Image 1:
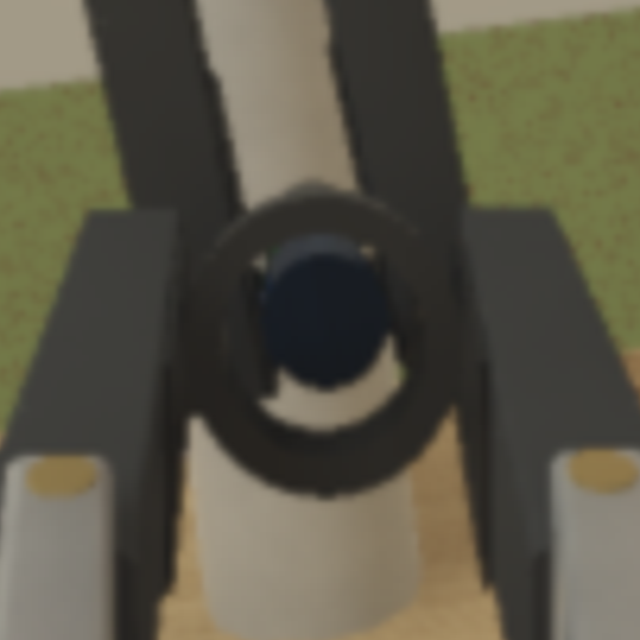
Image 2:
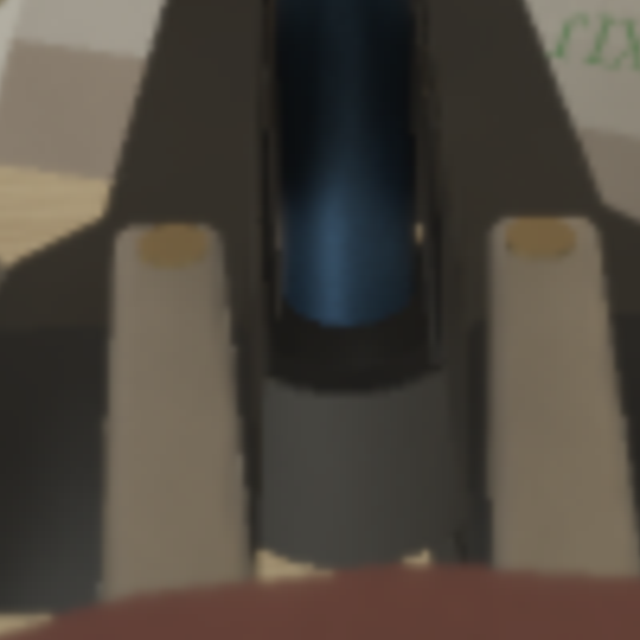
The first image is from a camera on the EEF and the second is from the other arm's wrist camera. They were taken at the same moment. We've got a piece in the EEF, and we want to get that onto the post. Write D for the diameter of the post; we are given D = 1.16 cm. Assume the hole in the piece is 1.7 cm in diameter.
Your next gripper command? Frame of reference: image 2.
It's lined up and straight, so slide it straight on.

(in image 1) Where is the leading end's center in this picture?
(320, 323)

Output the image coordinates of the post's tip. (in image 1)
(325, 322)

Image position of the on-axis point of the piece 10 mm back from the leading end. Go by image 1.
(322, 337)

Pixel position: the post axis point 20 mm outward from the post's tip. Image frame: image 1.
(328, 349)

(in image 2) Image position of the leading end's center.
(344, 303)

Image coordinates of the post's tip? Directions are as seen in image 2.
(348, 281)

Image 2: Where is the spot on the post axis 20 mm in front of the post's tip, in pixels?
(352, 503)

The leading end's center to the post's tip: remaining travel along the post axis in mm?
2 mm

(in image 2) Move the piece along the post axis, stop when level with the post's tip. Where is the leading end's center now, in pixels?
(344, 283)

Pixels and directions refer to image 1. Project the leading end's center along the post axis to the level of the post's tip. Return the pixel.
(320, 321)

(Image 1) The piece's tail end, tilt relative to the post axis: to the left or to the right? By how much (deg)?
0°
